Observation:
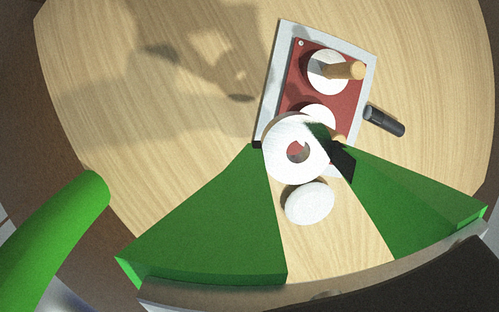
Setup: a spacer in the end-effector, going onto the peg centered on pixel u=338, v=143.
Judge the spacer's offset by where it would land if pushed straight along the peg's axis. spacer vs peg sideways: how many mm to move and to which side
34.7 mm, right
